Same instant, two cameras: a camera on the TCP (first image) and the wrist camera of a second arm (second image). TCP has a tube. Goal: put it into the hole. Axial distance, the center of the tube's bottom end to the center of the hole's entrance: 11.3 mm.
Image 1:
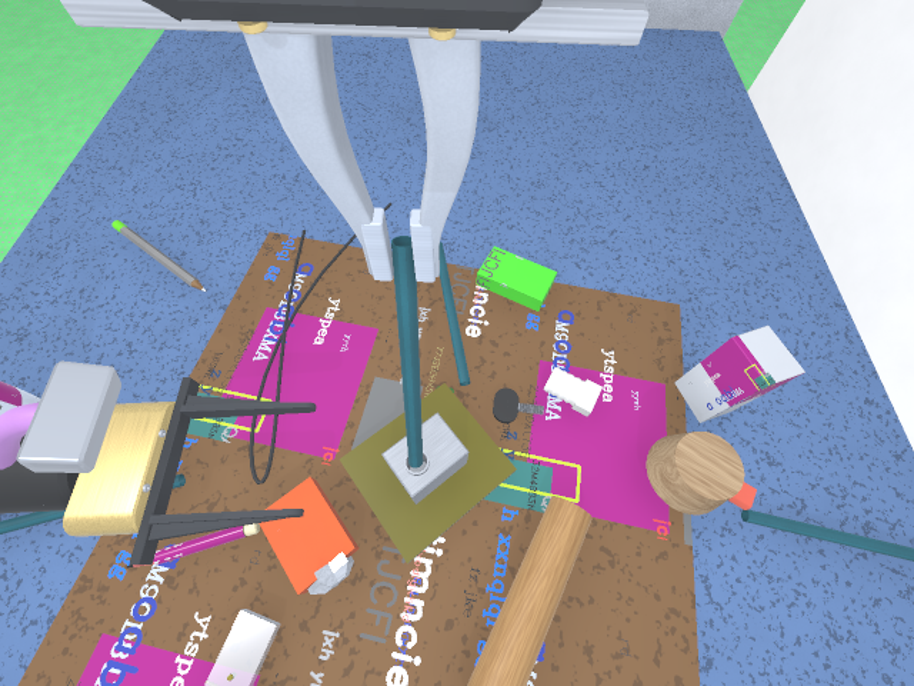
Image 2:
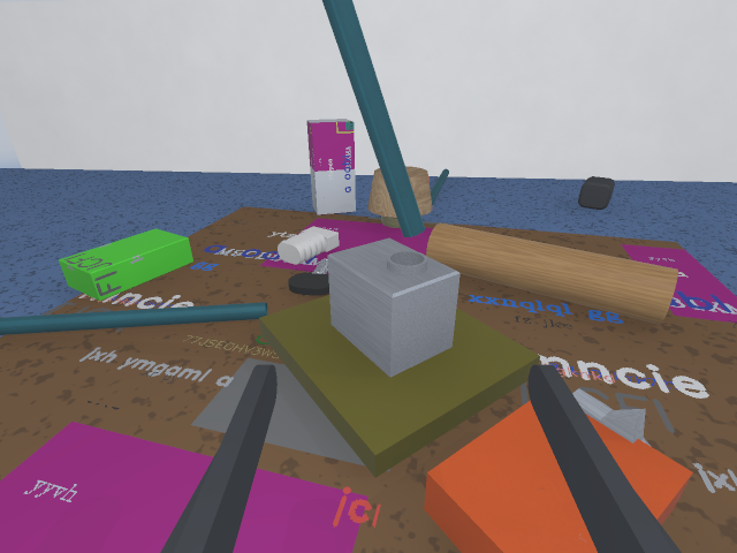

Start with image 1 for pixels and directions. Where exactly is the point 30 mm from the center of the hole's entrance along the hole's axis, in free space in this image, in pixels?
(413, 450)

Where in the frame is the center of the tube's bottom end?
(415, 461)

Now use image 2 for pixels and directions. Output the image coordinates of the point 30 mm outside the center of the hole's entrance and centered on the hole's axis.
(410, 185)

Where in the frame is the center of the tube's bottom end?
(414, 232)

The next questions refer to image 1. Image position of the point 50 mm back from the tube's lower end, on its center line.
(413, 411)

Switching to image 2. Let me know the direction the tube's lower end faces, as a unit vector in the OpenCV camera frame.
[0.34, 0.86, 0.39]

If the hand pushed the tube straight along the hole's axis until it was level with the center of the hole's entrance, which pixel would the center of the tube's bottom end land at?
(412, 258)

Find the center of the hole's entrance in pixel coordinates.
(407, 258)

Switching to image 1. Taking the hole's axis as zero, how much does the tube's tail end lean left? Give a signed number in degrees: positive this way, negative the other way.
-1

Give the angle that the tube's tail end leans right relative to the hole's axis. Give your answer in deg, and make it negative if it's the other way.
1

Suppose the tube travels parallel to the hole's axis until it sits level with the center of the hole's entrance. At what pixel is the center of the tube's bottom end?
(417, 465)

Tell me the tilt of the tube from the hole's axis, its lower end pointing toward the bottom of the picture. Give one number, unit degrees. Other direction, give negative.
20

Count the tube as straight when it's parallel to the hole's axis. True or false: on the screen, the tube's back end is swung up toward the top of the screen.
True

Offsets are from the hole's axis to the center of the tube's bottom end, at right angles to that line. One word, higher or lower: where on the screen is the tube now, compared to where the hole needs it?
lower

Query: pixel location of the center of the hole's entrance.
(416, 461)

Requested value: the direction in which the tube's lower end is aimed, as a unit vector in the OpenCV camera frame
[-0.04, 0.74, 0.67]

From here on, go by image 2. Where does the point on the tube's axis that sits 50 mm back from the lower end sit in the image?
(371, 104)

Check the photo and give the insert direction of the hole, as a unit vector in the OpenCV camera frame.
[0.00, 0.89, 0.45]
